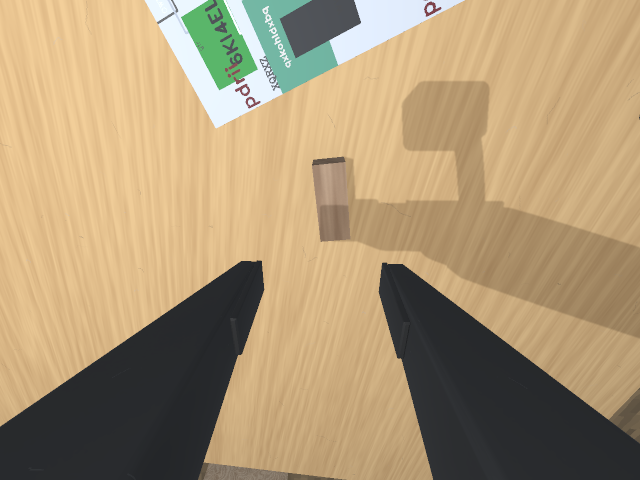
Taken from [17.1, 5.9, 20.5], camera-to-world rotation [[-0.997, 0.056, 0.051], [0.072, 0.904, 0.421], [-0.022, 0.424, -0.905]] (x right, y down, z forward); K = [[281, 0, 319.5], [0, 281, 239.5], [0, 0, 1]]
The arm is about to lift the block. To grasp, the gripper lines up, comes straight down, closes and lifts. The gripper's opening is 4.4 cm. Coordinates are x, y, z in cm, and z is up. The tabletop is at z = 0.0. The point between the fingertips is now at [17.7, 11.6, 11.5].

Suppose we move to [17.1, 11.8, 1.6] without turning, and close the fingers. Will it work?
Yes.
